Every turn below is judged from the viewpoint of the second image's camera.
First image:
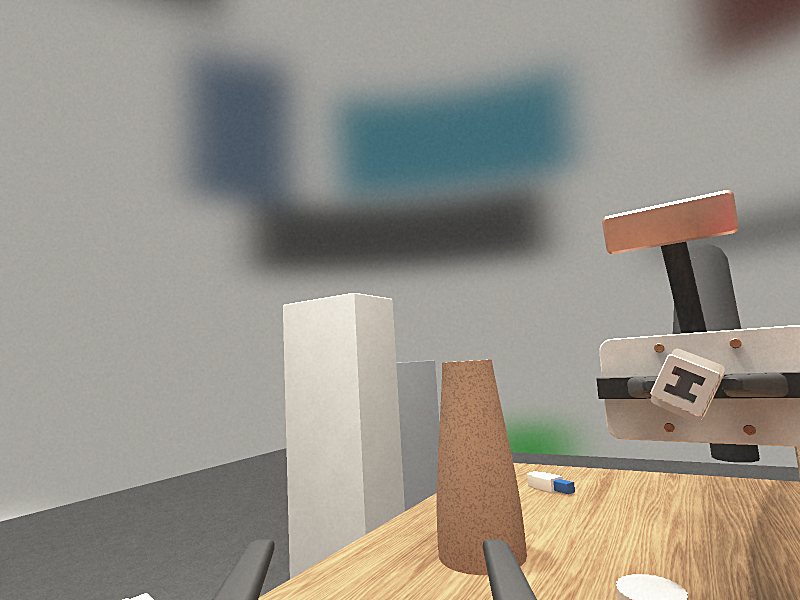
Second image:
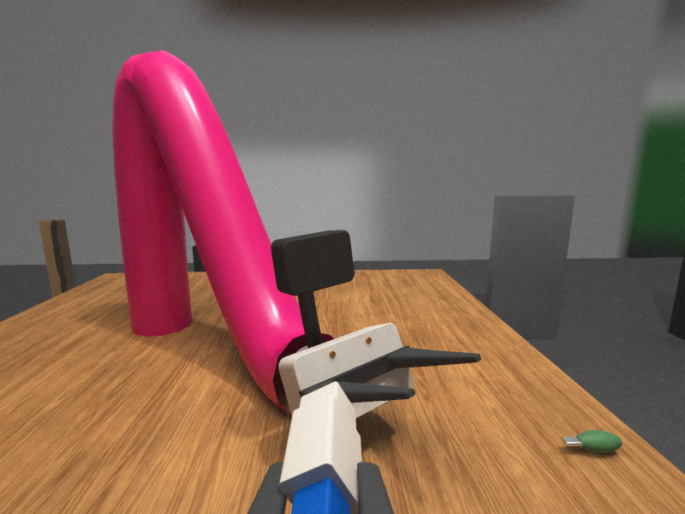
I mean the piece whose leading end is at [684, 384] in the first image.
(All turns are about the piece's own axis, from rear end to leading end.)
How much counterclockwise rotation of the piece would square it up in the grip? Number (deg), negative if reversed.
-28
